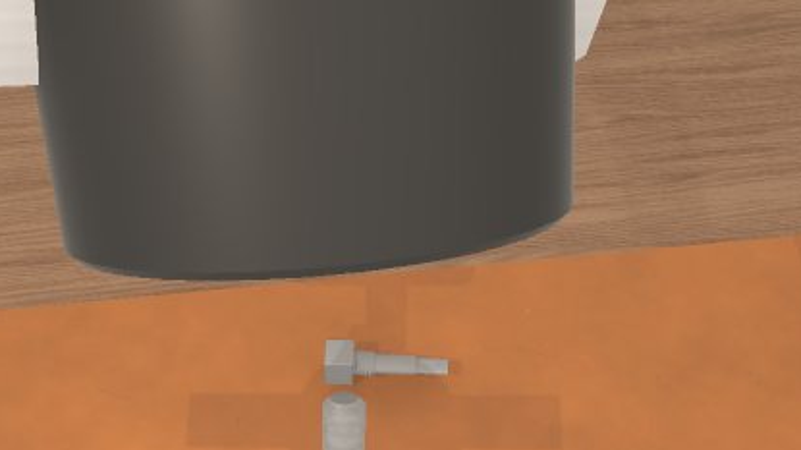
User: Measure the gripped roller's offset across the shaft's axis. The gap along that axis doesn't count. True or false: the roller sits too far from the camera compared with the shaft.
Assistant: False
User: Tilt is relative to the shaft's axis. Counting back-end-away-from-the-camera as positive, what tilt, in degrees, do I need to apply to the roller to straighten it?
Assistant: -9.3 degrees
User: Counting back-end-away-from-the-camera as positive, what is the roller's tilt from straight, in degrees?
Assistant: 9.3 degrees
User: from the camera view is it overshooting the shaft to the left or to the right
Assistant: to the left
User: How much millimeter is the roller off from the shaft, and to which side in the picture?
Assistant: 2.6 mm to the left
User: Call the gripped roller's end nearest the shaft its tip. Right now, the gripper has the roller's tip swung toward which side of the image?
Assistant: Right
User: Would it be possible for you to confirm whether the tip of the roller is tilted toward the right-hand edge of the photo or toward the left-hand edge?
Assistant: It is tilted toward the right-hand edge.
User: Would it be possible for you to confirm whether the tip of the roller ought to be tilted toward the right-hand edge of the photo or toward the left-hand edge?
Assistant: It ought to be tilted toward the left-hand edge.
